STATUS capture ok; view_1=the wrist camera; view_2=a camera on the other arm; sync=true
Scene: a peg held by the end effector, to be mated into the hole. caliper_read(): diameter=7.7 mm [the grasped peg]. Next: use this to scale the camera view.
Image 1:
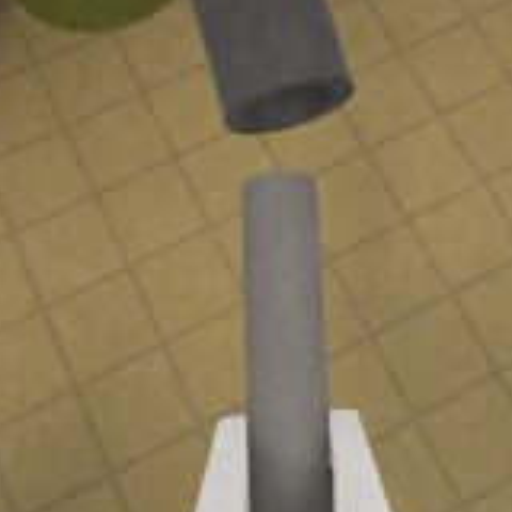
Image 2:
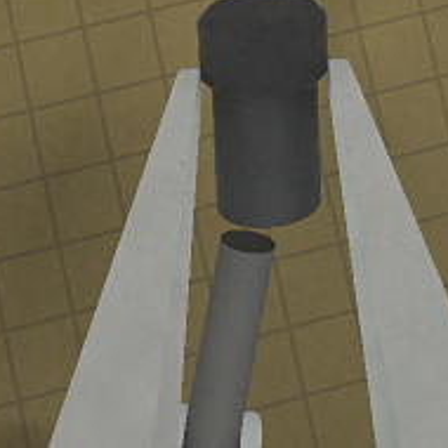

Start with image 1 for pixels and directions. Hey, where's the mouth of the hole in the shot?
[290, 106]
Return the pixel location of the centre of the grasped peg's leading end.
[279, 186]
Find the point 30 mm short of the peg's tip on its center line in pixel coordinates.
[291, 489]
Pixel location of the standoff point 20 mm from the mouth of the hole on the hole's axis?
[344, 292]
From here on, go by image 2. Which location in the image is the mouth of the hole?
[269, 200]
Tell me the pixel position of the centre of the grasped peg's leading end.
[248, 241]
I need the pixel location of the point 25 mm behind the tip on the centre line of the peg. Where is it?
[212, 428]
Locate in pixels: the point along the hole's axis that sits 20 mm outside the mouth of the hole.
[274, 341]
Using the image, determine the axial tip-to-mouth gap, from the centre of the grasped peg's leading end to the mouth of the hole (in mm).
7.1 mm
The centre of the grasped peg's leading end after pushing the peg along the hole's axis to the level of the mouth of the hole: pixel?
[246, 191]
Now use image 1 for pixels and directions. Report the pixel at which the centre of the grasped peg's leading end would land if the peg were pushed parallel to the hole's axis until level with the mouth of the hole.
[261, 123]
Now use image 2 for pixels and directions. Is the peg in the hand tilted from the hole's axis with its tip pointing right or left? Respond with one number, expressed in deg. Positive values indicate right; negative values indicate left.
13
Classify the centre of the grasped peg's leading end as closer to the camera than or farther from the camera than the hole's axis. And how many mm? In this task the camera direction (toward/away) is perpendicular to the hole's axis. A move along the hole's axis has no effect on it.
Farther, 2.9 mm
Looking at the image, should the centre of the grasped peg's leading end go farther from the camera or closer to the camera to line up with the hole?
Closer
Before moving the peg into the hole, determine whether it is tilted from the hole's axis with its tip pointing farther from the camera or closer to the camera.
Farther
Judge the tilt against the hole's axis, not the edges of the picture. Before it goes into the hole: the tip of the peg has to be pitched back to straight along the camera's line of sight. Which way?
Toward the lens
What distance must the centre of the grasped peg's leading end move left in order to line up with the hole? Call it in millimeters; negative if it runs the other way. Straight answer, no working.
-3.0
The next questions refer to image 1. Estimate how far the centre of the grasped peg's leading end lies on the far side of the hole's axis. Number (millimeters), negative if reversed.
2.6
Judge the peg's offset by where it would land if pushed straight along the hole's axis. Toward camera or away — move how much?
2.6 mm toward the camera.
